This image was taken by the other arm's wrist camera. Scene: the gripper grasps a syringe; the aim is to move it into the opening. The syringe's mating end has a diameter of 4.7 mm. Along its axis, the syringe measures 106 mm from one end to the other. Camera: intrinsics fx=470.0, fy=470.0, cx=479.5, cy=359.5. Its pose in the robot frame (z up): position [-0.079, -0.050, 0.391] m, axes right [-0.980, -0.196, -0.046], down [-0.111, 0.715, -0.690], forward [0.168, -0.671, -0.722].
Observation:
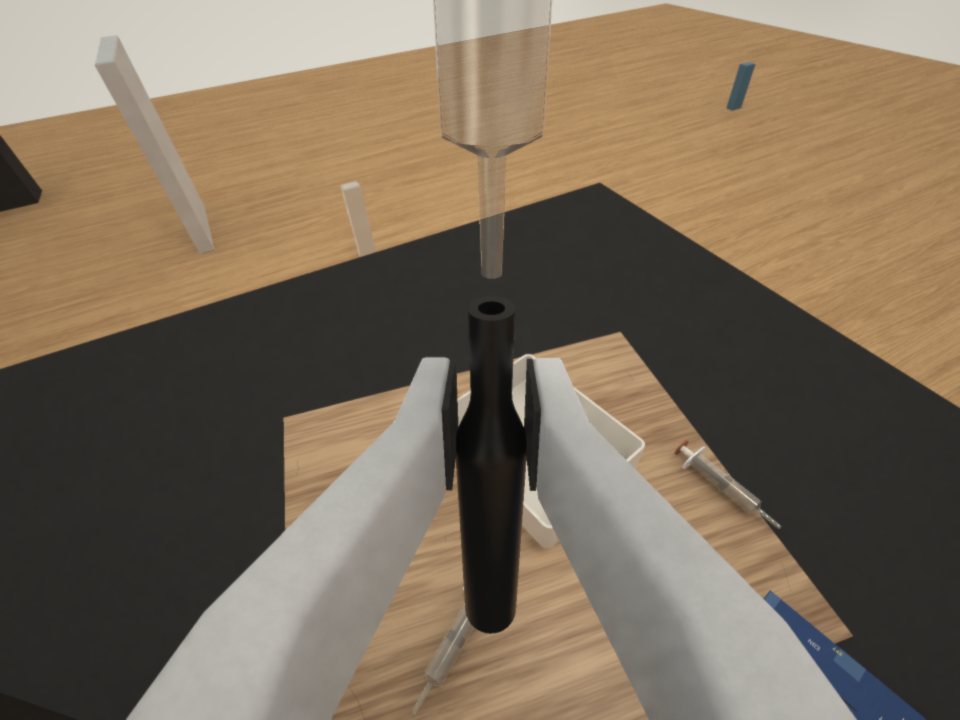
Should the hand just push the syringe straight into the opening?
Yes. It's lined up and straight, so slide it straight in.
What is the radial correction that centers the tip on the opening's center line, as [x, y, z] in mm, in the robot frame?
[0.0, 0.0, 0.0]
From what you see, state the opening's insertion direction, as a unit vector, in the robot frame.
[0.00, 0.17, -0.99]
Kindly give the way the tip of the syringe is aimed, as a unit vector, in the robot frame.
[0.00, 0.17, -0.99]
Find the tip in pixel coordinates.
(491, 273)
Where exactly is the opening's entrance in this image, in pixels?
(491, 308)
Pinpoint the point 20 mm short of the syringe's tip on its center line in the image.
(492, 160)
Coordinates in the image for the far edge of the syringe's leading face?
(491, 269)
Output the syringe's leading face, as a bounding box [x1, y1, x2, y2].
[481, 269, 501, 278]
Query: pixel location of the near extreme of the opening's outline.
(491, 315)
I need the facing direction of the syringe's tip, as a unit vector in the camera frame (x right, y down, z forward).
[0.01, 0.80, 0.60]
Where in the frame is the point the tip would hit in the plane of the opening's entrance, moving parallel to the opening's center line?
(491, 308)
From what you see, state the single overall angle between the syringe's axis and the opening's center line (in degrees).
0 deg
